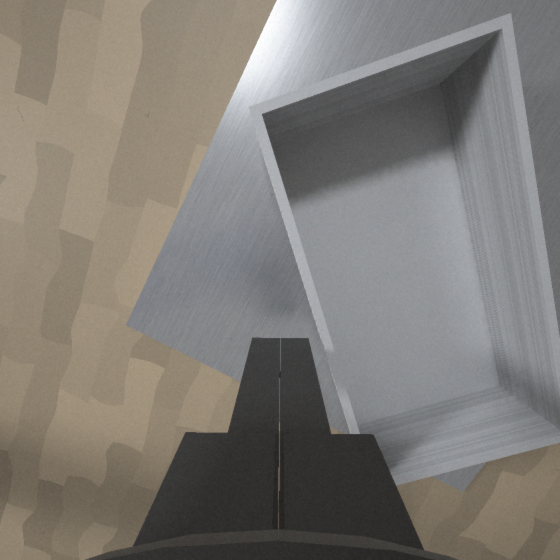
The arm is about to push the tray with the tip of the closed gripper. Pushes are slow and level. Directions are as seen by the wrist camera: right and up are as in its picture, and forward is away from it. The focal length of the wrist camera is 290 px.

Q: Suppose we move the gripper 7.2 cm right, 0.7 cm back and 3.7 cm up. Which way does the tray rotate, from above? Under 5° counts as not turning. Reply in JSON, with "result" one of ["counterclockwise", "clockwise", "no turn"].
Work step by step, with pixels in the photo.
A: The push goes from [280, 349] to [430, 276].
In the photo, it goes mostly right.
The center of mass is at [401, 277]. Projected to the push's height, it's at [417, 285].
The push's line passes through the center of mass.
Pushing right, through the center of mass, slides it with almost no turn.
Answer: {"result": "no turn"}

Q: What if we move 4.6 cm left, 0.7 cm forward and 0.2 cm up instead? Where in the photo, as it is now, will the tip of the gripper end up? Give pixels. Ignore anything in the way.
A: [193, 341]

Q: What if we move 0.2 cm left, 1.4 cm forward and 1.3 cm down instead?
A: [275, 365]

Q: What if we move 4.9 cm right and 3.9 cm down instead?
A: [376, 426]

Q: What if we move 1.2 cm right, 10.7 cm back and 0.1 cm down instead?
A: [370, 547]

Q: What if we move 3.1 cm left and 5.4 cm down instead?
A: [219, 455]

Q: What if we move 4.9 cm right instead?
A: [377, 349]

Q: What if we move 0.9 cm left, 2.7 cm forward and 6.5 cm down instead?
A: [265, 447]
